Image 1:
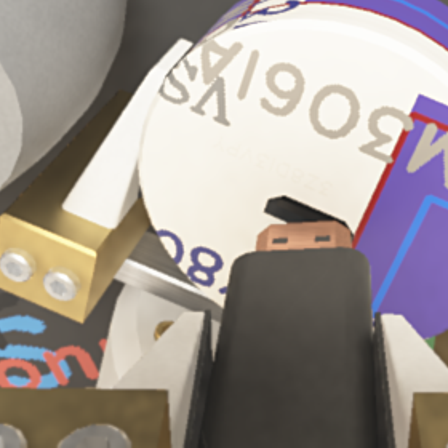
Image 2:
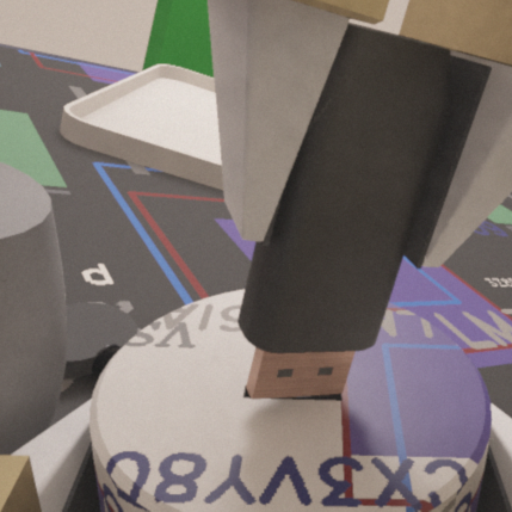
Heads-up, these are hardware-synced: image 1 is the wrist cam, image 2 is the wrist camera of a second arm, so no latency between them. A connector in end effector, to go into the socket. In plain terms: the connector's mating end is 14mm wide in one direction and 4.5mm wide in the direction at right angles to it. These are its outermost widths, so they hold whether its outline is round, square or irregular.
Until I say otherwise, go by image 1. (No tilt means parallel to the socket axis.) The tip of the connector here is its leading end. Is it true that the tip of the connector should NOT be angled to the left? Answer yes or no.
yes
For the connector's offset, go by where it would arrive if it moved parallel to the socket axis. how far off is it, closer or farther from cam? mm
farther, 1.7 mm
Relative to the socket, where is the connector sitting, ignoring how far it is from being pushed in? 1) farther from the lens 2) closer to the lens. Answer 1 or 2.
1
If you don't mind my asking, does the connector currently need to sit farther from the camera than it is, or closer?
closer
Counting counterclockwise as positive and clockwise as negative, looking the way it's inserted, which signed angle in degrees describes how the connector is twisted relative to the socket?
23°
